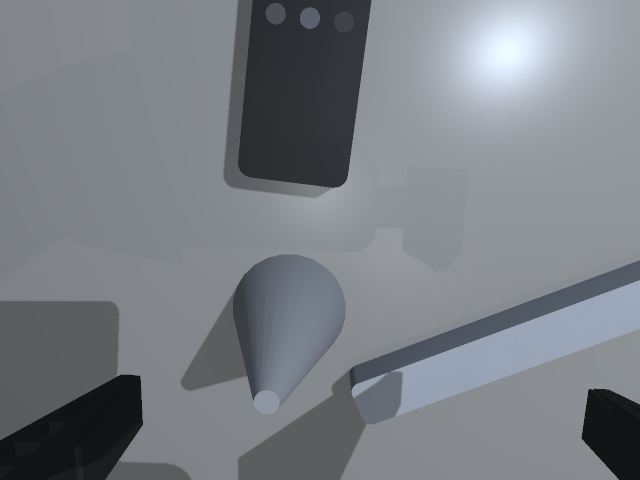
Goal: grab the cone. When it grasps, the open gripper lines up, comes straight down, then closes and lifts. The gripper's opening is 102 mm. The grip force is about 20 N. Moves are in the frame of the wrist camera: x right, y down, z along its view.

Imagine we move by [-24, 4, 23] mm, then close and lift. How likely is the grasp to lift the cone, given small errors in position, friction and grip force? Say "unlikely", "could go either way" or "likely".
likely

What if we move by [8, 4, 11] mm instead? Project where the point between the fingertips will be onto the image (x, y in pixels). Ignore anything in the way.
[388, 404]

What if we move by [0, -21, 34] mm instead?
[351, 296]
